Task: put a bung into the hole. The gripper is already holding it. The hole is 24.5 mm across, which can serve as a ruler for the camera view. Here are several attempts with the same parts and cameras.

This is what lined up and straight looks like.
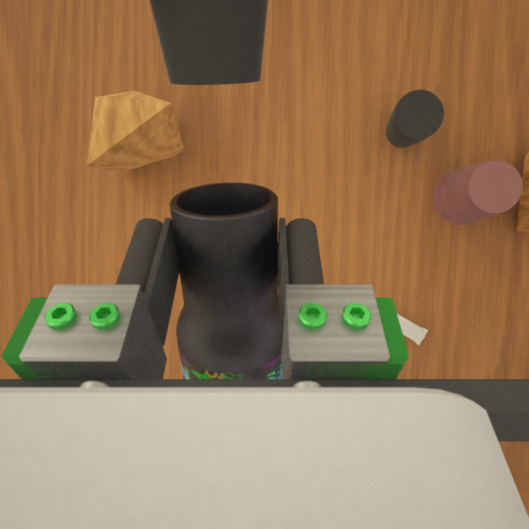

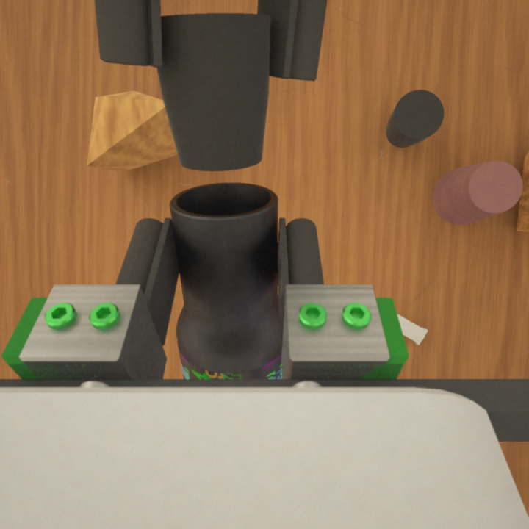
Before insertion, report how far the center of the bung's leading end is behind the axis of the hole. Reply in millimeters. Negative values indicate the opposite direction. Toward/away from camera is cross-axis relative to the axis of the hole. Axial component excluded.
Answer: -0.1

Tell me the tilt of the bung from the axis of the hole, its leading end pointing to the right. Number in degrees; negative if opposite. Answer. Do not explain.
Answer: 0

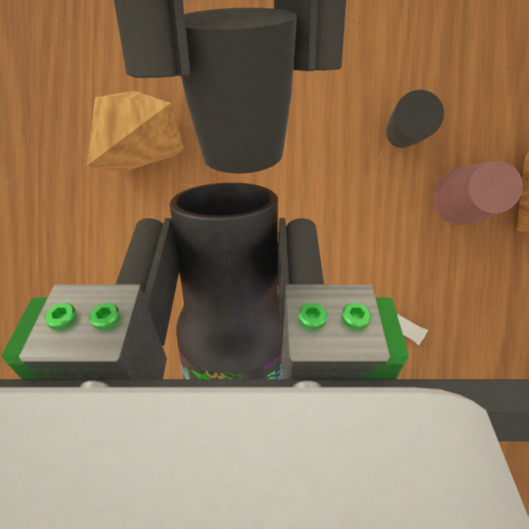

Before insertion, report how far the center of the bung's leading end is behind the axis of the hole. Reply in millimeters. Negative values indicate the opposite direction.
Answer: 2.3

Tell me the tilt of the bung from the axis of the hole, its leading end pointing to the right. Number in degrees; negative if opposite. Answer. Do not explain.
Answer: 2

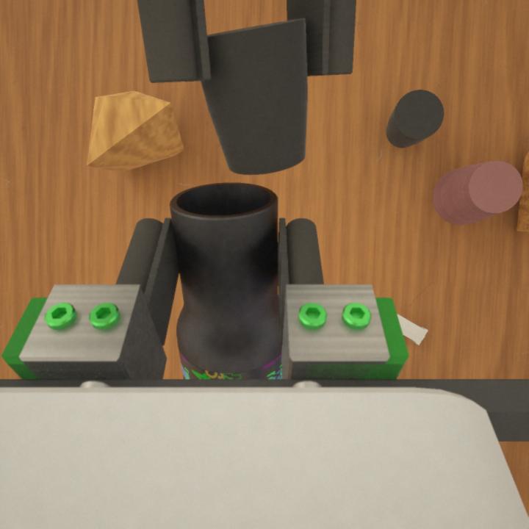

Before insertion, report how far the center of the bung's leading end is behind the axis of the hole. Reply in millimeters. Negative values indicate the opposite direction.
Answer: 4.2

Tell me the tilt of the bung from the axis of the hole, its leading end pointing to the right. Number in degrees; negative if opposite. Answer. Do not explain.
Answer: 8

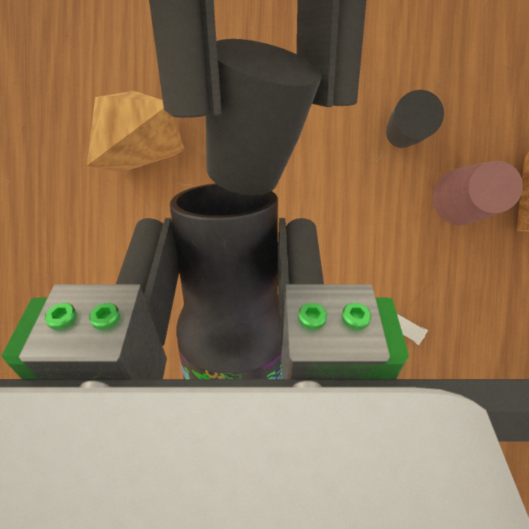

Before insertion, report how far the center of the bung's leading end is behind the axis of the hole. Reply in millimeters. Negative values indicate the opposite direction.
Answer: 9.1

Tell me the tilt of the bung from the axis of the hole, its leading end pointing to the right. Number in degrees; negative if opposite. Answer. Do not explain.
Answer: -13

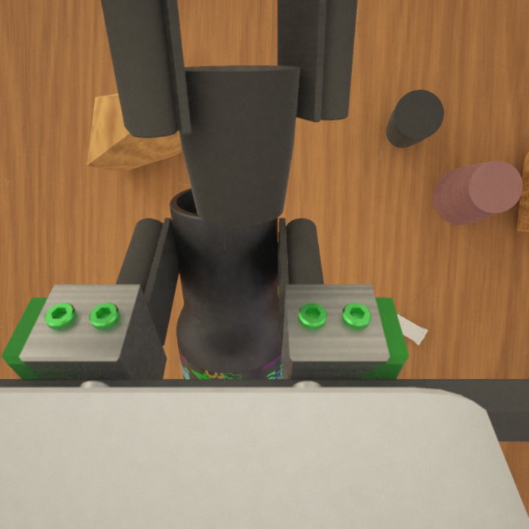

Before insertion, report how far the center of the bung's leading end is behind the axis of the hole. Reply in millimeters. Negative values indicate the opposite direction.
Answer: -10.8

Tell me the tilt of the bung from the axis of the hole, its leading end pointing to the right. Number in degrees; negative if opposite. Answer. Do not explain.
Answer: -1

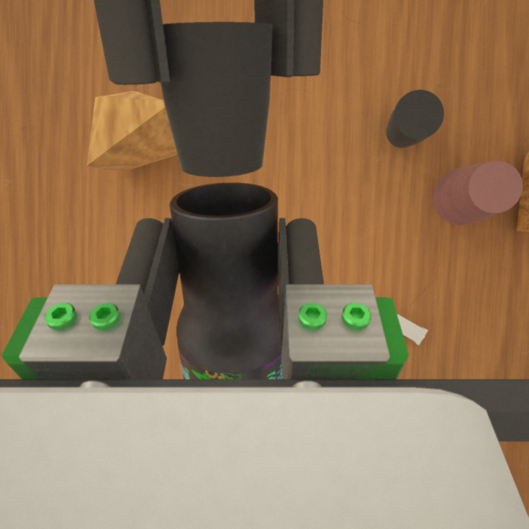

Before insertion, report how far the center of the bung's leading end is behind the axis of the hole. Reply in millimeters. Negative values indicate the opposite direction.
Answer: -0.1

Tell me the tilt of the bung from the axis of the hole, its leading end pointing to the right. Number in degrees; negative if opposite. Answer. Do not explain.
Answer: 0
